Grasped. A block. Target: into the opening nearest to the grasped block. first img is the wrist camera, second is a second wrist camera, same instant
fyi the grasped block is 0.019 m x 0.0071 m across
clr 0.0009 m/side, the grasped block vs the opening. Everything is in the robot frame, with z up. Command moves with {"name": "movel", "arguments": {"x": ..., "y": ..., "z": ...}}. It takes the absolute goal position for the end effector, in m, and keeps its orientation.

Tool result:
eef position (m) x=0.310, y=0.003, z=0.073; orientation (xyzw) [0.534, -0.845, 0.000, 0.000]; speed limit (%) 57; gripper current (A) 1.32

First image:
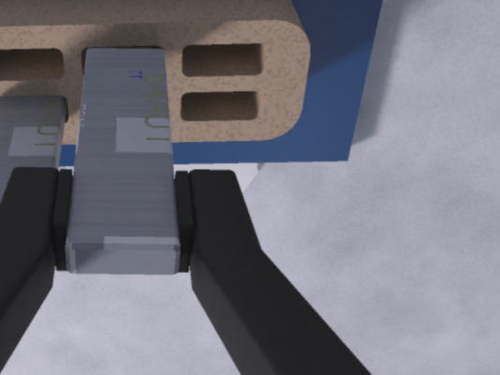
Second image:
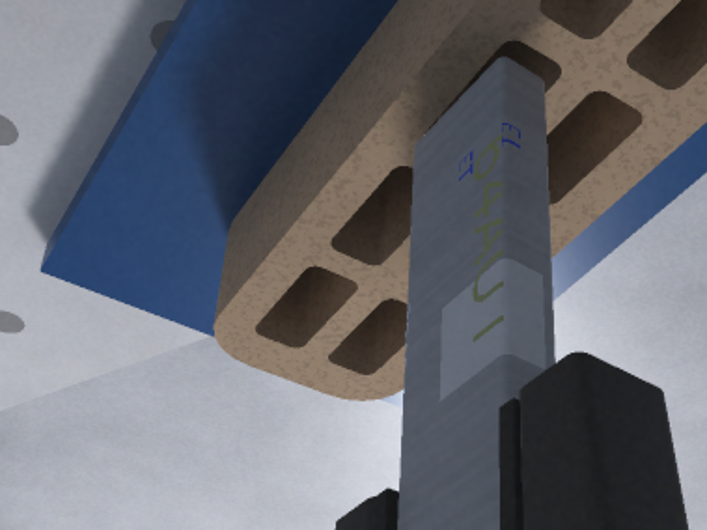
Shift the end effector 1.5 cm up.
{"name": "movel", "arguments": {"x": 0.310, "y": 0.003, "z": 0.088}}

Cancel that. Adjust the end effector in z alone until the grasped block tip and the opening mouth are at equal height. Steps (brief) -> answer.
Now at x=0.310, y=0.003, z=0.073
Move by x=0.000, y=0.000, z=-0.003
x: 0.310 + 0.000 = 0.310
y: 0.003 + 0.000 = 0.003
z: 0.073 - 0.003 = 0.070
Final answer: {"name": "movel", "arguments": {"x": 0.310, "y": 0.003, "z": 0.070}}

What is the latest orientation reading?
[0.534, -0.845, 0.000, 0.000]
